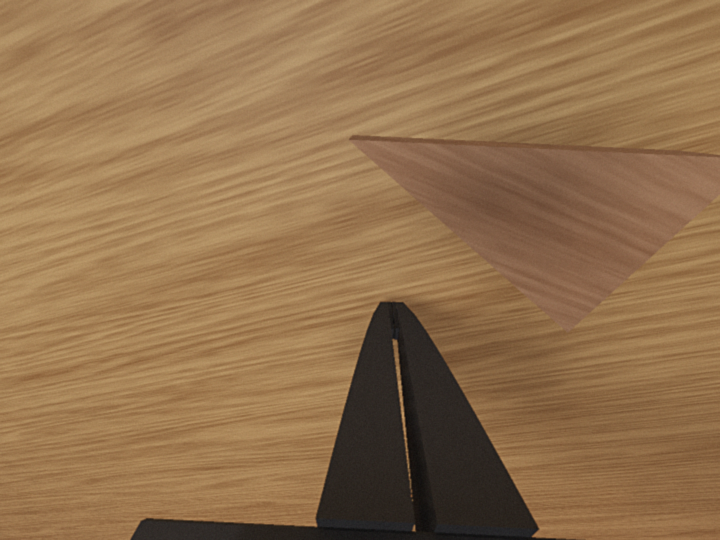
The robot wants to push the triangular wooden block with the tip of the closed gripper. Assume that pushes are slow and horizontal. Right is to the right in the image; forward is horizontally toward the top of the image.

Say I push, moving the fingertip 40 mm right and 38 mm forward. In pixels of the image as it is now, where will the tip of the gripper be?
(513, 222)

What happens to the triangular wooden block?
It slides along with almost no turn.

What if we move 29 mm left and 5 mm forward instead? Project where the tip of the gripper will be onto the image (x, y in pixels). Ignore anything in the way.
(322, 294)

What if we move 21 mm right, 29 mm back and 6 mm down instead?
(427, 346)
